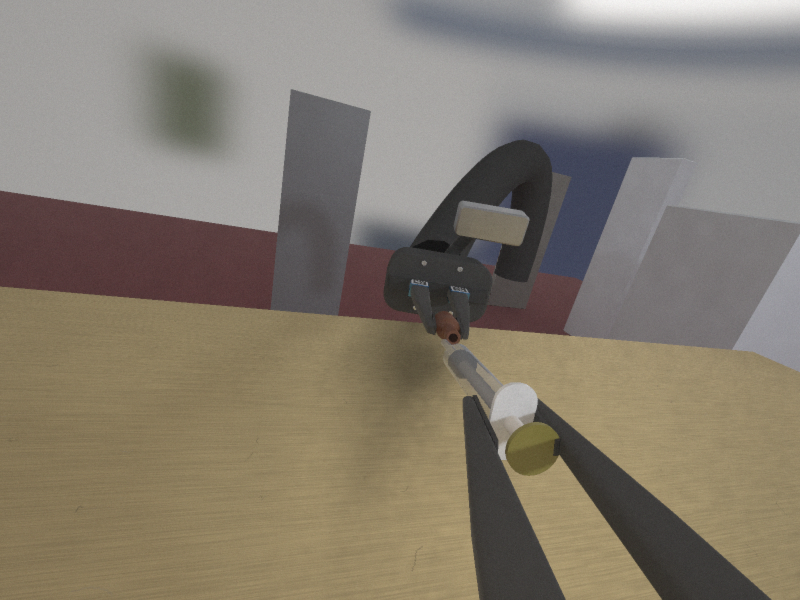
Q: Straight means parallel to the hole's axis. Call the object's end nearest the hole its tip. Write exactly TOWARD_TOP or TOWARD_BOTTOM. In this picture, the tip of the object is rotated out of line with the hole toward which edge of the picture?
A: TOWARD_TOP
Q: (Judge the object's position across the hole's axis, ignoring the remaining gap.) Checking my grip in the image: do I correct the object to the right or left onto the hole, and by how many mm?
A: Right, 5.2 mm
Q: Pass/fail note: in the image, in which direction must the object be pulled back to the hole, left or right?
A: Right
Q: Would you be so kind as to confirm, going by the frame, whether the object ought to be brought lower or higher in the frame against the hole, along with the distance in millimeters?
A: Higher, 2.4 mm
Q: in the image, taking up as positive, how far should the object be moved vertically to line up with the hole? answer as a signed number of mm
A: +2.4 mm
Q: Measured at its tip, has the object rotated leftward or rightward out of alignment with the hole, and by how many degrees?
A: Leftward, 9°
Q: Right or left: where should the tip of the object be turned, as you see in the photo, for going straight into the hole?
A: right
